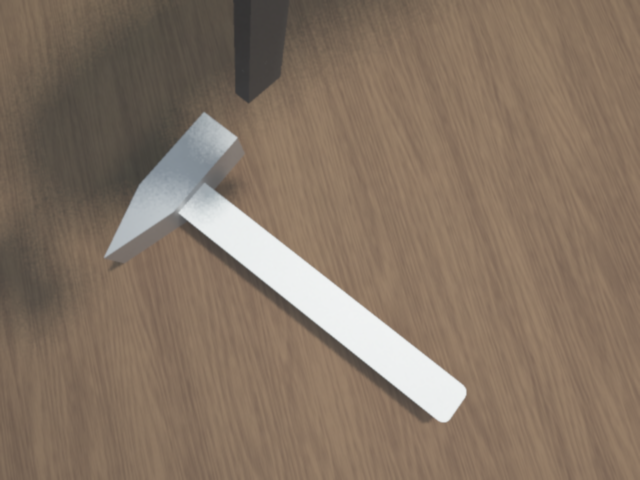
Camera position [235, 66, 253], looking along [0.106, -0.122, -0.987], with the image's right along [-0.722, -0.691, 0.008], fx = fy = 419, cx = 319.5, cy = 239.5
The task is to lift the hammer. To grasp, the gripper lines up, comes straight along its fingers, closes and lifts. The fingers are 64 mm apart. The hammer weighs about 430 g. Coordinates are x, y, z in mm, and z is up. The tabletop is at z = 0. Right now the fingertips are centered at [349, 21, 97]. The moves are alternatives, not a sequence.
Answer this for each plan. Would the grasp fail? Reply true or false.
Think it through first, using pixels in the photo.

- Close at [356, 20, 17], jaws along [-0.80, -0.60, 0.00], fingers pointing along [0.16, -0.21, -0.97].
Open fingertips: [171, 105] and [277, 117]
Their height above the table: 17 mm
Way in: clear.
The fingers overlap it by 11 mm from their tips.
They only catch its edge, so the first finger pushes it aside.
Answer: true

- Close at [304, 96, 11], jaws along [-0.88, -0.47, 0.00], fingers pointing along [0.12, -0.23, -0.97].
Open fingertips: [142, 249] and [248, 278]
Their height above the table: 11 mm
Way in: a finger hits the hammer at [117, 249].
Answer: true
